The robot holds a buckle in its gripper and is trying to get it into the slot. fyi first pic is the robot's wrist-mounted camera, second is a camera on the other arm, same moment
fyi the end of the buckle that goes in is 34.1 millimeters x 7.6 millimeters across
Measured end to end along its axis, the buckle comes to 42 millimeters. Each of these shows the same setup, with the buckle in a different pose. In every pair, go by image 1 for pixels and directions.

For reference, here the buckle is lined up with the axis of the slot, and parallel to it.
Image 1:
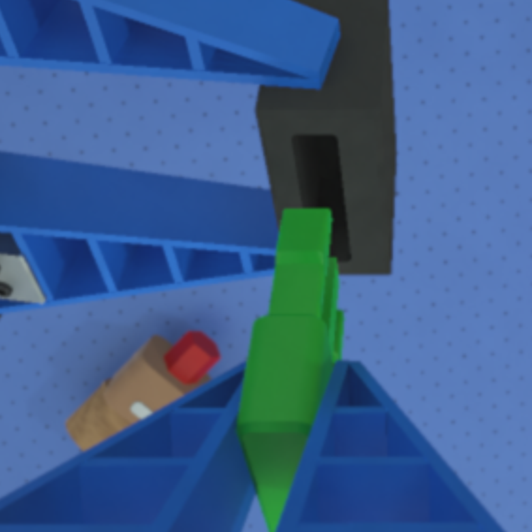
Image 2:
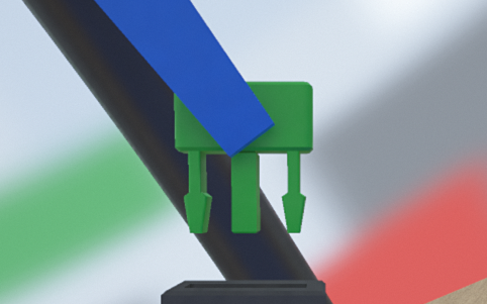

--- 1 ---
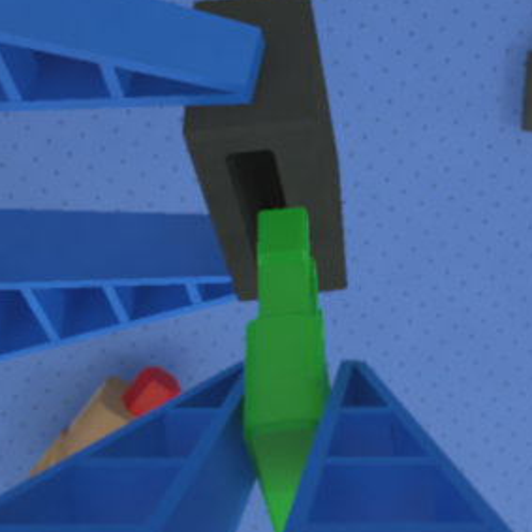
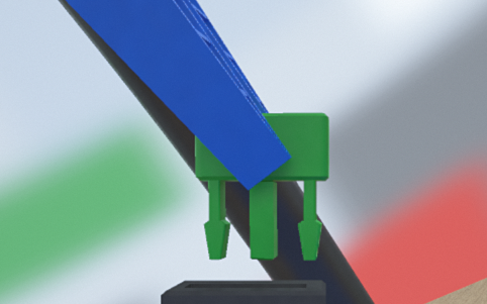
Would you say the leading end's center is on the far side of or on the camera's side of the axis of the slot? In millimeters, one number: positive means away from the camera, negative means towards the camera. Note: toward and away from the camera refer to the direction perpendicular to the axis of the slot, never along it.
3.9
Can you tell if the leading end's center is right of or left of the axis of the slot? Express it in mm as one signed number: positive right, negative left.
4.4
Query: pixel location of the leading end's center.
(293, 269)
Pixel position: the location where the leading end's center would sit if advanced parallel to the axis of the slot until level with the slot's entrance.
(292, 236)

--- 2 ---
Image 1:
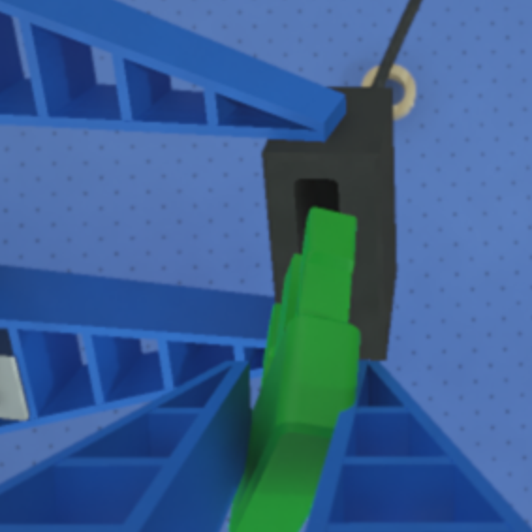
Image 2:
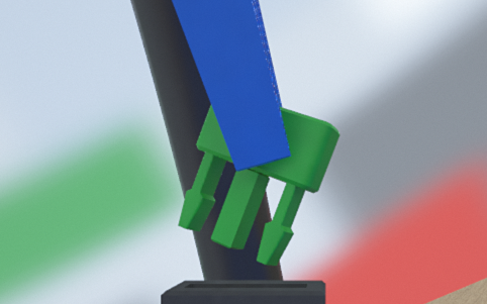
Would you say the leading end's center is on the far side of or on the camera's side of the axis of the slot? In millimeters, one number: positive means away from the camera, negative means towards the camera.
-5.5
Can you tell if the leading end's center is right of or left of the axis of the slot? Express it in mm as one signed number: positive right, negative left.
-1.4
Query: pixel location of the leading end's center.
(311, 268)
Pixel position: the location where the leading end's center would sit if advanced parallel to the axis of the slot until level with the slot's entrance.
(320, 236)
